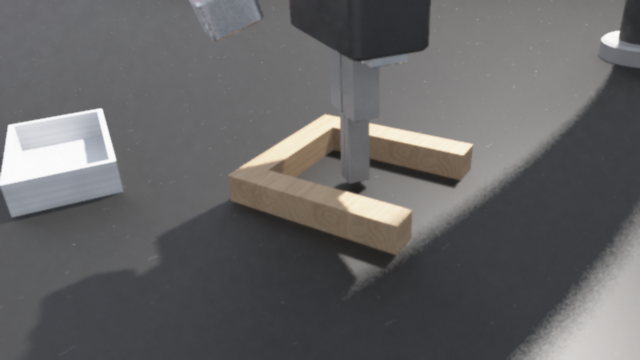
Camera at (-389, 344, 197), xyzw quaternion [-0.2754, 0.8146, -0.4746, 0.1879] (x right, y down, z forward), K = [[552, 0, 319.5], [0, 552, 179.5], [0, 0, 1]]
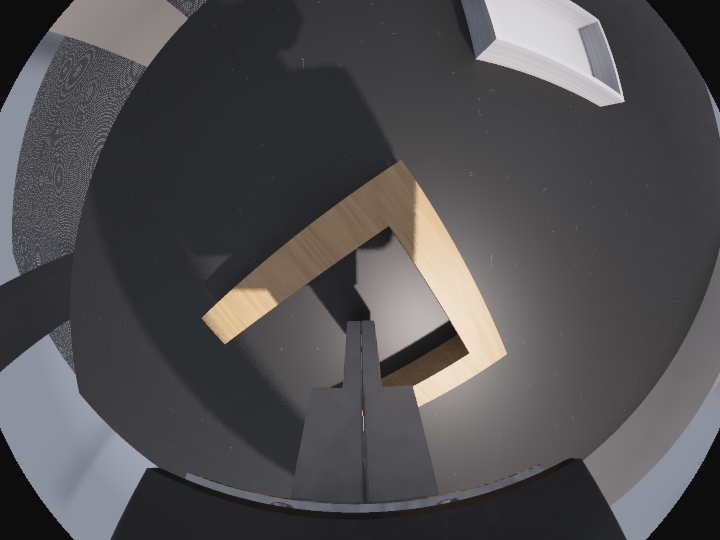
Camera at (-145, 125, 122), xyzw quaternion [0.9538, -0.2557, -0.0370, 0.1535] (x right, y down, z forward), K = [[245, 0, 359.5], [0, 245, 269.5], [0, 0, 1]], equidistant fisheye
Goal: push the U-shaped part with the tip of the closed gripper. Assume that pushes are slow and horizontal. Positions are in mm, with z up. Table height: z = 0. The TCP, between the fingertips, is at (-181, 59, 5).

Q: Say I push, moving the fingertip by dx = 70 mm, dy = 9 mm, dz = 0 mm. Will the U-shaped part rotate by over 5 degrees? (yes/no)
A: no

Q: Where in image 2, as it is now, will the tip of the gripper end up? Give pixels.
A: (466, 259)

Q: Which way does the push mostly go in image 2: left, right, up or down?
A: right

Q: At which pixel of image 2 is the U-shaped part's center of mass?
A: (381, 323)

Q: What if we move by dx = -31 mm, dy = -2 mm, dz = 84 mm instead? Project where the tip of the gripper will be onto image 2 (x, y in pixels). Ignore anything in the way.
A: (289, 490)
